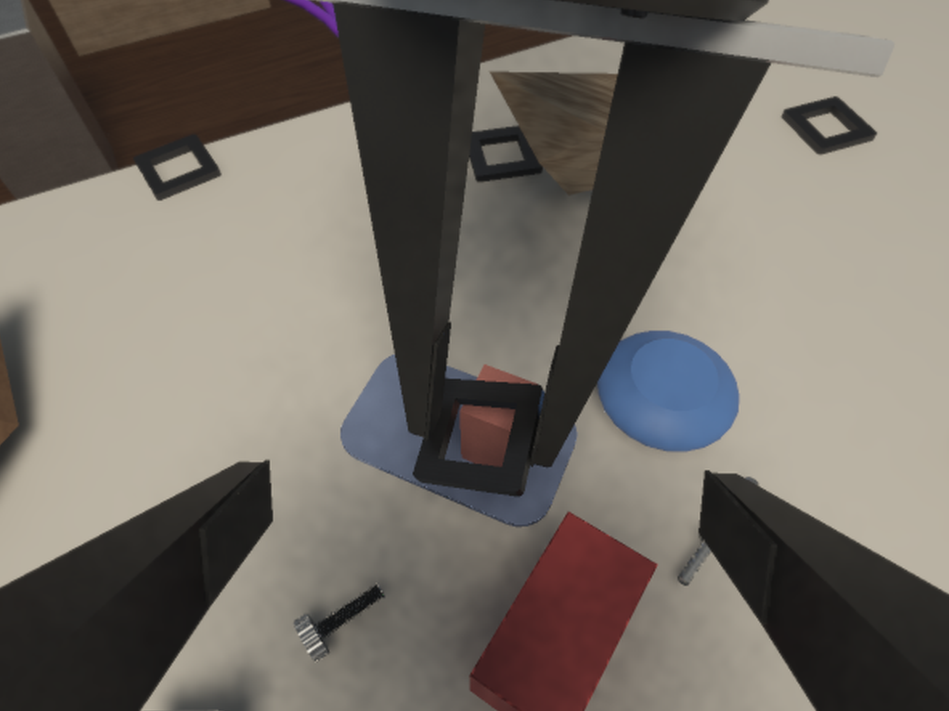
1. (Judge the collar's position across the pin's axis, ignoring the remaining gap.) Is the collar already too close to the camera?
Yes
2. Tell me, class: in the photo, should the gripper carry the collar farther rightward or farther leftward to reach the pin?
It should carry it farther rightward.
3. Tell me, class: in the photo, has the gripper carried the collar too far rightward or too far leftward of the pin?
It has carried it too far leftward.
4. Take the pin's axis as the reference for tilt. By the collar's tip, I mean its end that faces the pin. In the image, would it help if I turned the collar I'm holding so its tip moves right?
No
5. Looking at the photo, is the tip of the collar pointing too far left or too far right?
It's pointing too far right.
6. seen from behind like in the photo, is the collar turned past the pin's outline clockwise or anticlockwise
anticlockwise
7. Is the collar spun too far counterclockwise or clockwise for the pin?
Counterclockwise
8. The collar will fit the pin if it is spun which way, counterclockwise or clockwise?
clockwise
